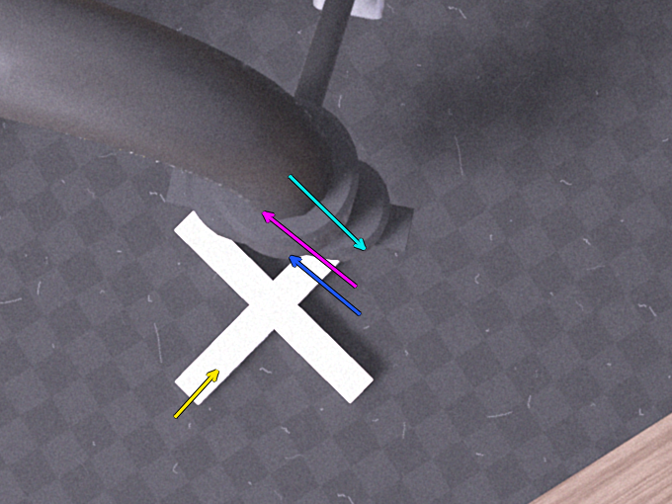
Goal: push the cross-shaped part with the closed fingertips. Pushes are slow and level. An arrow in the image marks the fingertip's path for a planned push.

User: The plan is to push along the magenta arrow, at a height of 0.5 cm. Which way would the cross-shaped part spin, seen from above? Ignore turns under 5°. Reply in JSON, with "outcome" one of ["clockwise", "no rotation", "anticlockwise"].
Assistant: {"outcome": "anticlockwise"}

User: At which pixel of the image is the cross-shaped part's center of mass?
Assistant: (274, 305)

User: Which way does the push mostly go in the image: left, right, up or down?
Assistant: left

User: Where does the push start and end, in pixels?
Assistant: From (355, 285) to (264, 213)
